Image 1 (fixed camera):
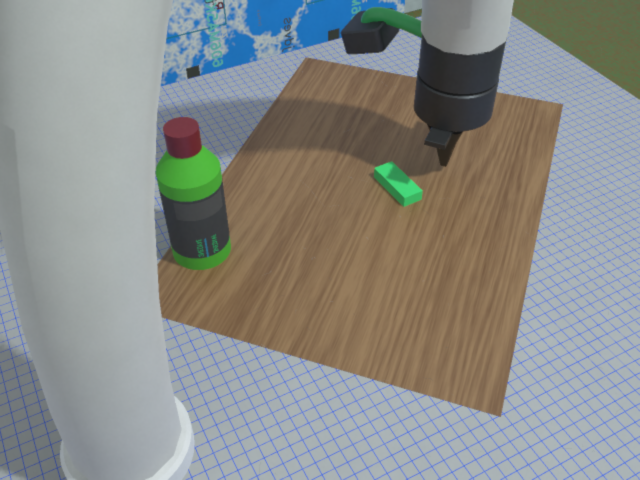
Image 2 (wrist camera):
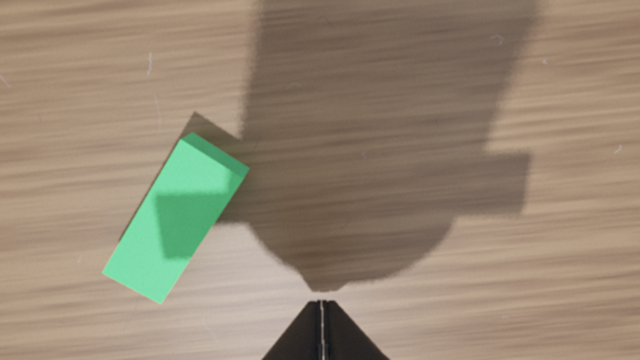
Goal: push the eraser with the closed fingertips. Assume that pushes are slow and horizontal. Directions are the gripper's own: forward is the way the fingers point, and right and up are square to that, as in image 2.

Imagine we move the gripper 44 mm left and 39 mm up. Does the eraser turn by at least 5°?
Yes.

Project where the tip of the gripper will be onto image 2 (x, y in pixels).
(183, 206)

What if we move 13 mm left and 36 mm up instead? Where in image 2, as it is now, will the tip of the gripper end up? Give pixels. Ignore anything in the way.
(278, 213)
